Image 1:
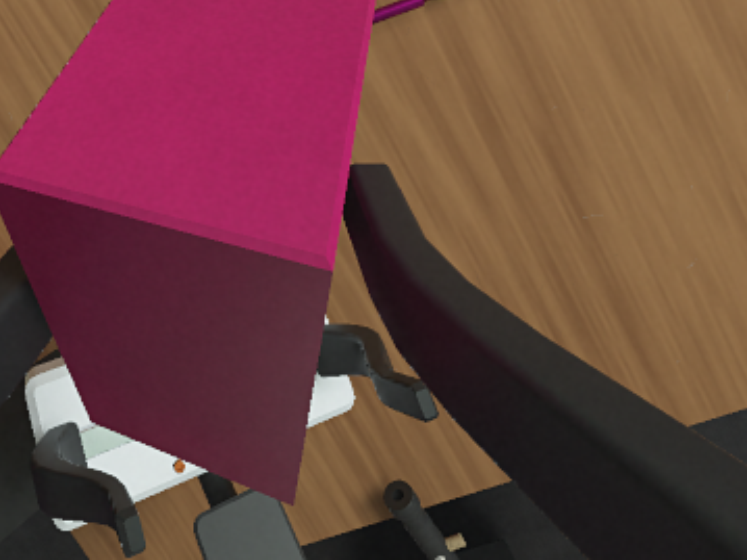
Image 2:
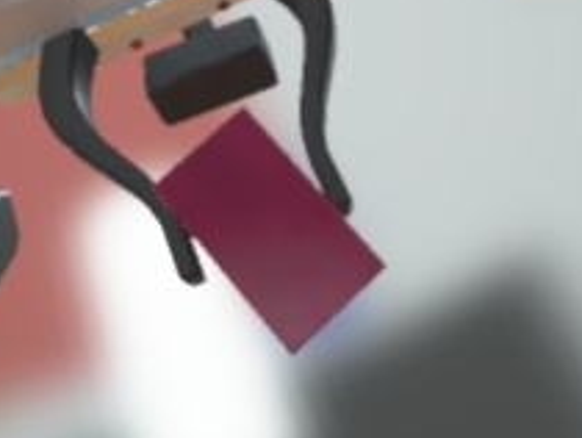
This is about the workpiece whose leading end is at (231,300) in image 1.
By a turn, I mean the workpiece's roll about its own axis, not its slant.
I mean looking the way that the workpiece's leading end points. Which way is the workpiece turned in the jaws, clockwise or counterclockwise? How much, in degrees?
17 deg clockwise
